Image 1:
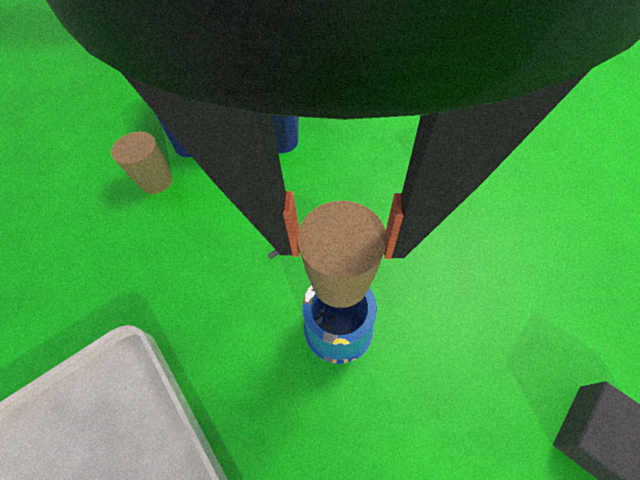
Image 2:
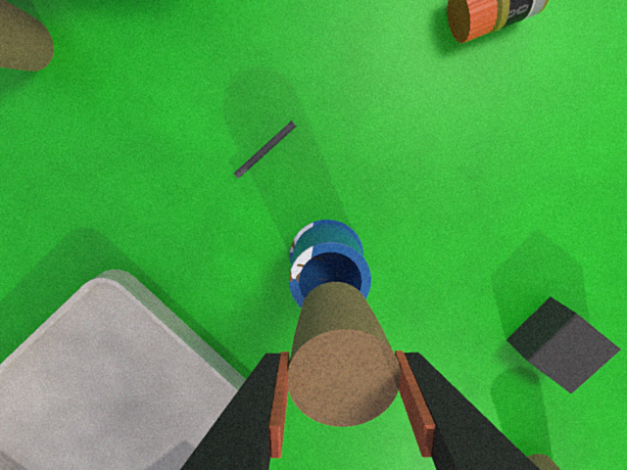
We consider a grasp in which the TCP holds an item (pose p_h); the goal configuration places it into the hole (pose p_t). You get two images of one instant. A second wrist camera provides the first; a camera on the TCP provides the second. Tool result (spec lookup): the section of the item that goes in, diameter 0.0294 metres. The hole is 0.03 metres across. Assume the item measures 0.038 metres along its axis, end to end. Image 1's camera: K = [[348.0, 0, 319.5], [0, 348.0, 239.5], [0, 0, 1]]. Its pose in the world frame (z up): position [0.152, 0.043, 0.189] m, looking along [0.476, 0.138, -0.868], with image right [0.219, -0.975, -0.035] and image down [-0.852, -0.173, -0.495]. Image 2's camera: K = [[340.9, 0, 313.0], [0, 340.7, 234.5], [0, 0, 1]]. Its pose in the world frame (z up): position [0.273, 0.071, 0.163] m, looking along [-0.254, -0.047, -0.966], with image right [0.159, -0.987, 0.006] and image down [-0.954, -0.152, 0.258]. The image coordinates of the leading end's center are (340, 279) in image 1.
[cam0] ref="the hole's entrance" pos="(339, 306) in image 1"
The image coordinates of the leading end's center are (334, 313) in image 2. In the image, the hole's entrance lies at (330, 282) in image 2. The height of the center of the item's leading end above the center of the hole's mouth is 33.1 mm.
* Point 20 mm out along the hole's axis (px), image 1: (340, 292)
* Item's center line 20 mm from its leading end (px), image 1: (341, 259)
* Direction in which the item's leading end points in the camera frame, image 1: [0.04, 0.49, 0.87]
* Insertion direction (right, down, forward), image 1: [0.04, 0.49, 0.87]
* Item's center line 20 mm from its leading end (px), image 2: (338, 342)
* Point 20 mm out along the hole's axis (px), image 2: (332, 300)
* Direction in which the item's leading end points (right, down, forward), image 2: [-0.01, -0.26, 0.97]
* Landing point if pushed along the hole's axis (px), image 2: (330, 279)
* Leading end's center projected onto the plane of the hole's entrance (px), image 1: (339, 304)
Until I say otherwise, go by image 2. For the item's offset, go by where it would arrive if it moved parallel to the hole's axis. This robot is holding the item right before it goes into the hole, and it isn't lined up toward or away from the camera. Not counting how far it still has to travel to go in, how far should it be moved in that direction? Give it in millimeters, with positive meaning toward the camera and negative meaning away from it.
-1 mm
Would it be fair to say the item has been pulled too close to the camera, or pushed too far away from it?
pulled
